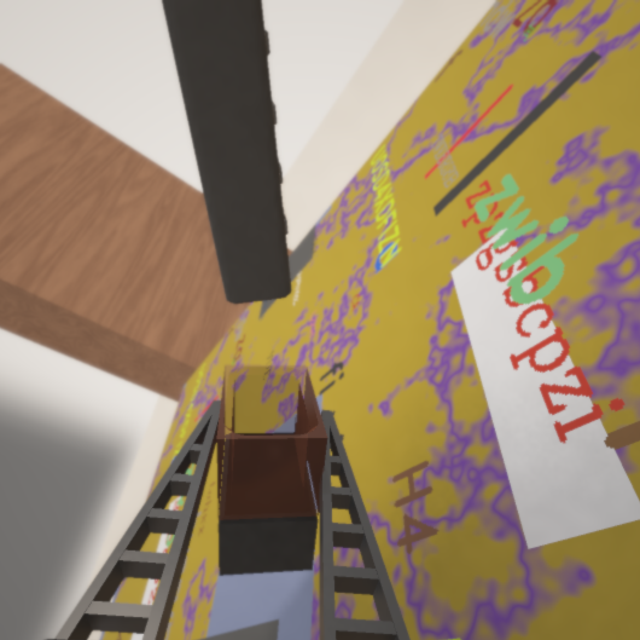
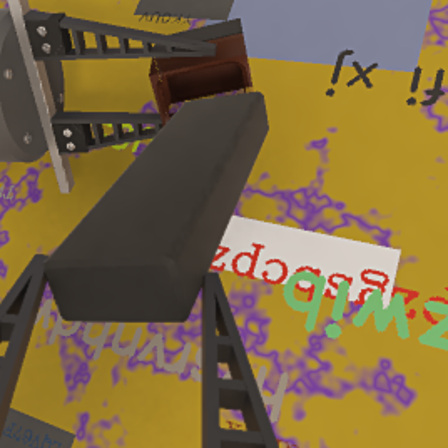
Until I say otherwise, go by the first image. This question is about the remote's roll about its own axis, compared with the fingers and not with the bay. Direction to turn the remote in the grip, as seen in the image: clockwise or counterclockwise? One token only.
clockwise
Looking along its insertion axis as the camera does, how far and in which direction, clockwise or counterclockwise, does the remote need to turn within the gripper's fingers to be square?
It needs to turn 20° clockwise in the fingers.
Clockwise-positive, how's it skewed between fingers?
-20°
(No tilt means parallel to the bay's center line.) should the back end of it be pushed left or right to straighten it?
right
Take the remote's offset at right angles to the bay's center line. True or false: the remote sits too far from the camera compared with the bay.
True
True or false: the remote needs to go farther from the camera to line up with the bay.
False
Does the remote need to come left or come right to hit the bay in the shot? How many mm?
Right, 5 mm
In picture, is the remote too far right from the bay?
No
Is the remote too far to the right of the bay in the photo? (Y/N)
N
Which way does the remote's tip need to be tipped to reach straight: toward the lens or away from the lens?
Toward the lens, by 13°.
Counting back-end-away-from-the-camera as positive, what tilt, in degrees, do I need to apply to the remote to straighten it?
13 degrees
